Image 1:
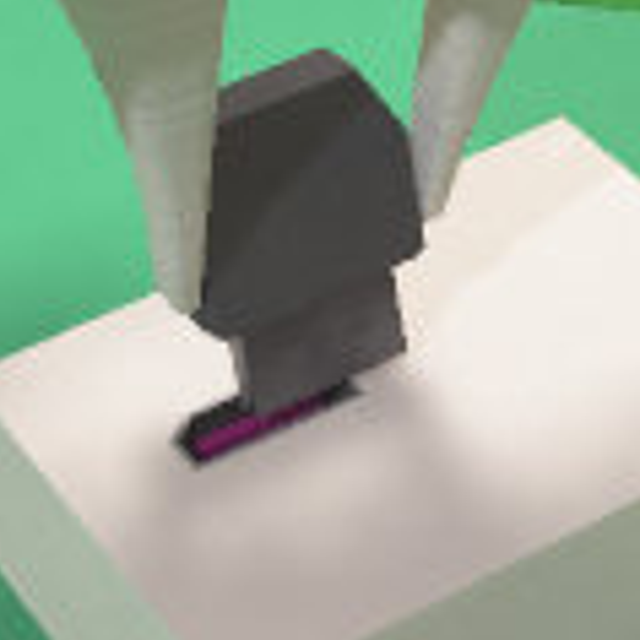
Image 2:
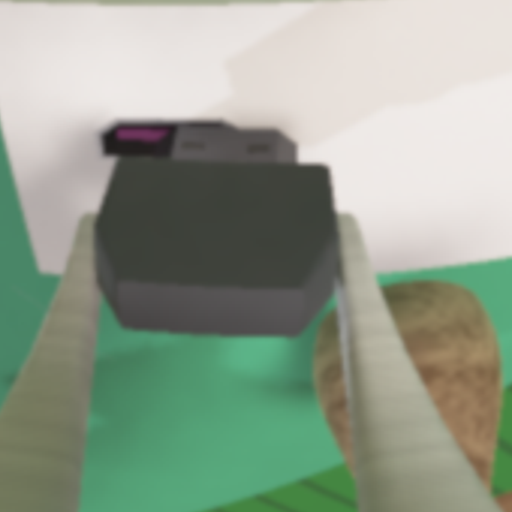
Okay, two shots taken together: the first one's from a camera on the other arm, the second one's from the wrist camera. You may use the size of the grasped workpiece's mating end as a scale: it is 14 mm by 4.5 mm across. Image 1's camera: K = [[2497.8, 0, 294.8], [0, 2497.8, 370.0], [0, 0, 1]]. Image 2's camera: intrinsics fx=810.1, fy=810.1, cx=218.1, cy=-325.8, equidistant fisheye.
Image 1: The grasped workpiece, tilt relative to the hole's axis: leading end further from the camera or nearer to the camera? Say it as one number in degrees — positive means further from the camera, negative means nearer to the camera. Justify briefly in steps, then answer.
If it were straight, the grasped workpiece would be seen about 47° from end-on
It's seen about 57° from end-on
Its rear end leans 57 - 47 = 10° further from the camera, so its leading end points nearer to the camera
=> -10

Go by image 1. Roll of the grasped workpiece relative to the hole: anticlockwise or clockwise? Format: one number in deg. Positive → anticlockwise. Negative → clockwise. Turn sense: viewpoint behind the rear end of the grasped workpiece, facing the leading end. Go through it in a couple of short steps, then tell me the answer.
Across its leading end, its midline runs from (244, 410) to (394, 342)
Matched to the hole, that would run from (246, 411) to (392, 341)
So it's rolled about 2° clockwise
=> -2

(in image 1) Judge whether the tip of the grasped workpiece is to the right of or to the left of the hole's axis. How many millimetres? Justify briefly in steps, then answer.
Leading end at (320, 375), hole at (260, 410)
Gap along the axis ≈ 0.7 mm
Pushed straight in, it lands at (320, 382)
Its miss has a component of 61.3 px to the right
Scale that way ≈ 12.48 px/mm
Offset = 61.3 / 12.48 = 4.9 mm
=> right, 4.9 mm

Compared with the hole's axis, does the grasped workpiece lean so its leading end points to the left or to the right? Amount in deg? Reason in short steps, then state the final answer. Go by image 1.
Leading end at (320, 375)
20 mm back along its center line: (277, 158)
If it were straight, that would be at (312, 180)
The difference has a component of 33.8 px to the left
At about 13.25 px/mm, that's 33.8 / 13.25 = 2.6 mm
Its rear end leans asin(2.6 / 20) = 7° that way, so its leading end points to the right
=> right, 7°

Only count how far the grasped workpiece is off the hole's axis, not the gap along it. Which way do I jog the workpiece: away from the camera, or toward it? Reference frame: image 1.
toward
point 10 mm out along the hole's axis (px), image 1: (254, 316)
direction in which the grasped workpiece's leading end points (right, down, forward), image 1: [0.17, 0.83, 0.54]
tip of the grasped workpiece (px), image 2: (227, 144)
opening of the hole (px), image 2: (171, 140)
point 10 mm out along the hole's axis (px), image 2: (163, 209)
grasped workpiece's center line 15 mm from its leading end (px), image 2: (218, 229)
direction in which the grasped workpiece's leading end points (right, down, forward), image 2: [0.06, 0.04, 1.00]
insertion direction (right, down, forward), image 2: [0.03, -0.17, 0.98]
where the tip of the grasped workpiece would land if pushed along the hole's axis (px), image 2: (227, 139)

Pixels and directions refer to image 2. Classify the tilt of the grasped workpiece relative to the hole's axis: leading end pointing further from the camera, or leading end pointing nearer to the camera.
further

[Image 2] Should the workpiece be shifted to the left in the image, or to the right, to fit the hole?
It should be shifted to the left.

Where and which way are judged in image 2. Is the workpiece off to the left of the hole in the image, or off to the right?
It's off to the right.
